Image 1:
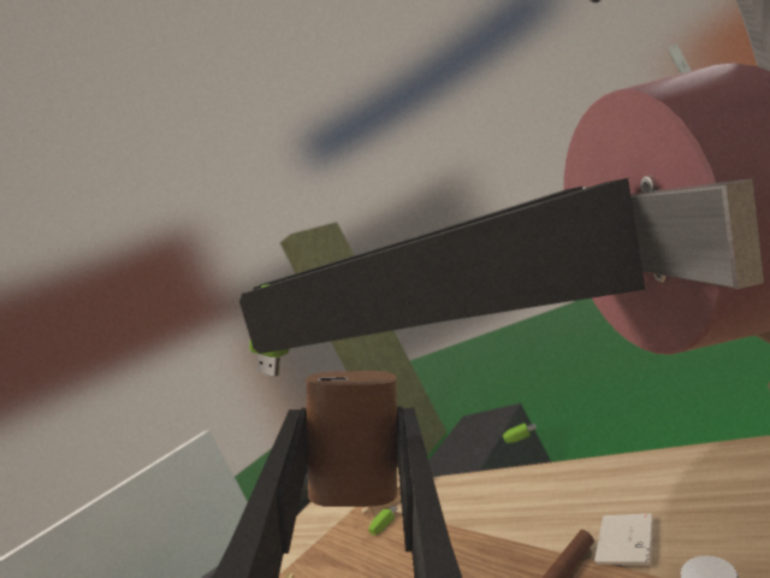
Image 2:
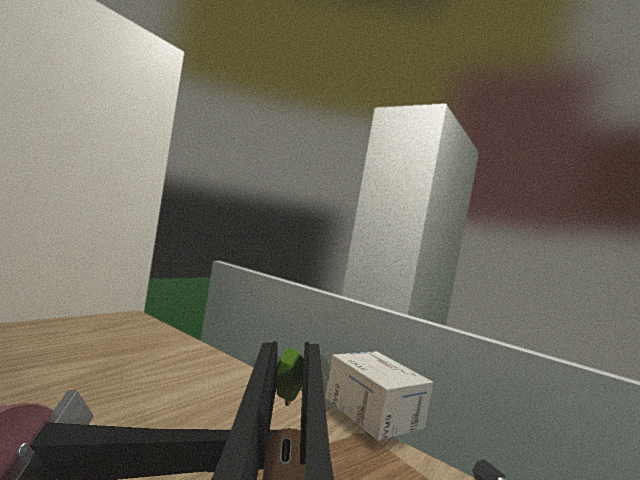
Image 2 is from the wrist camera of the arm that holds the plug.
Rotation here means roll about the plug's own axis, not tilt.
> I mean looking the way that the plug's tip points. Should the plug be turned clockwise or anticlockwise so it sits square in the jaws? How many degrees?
anticlockwise, 24°
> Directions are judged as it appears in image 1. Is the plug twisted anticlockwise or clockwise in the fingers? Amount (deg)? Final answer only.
clockwise, 24°
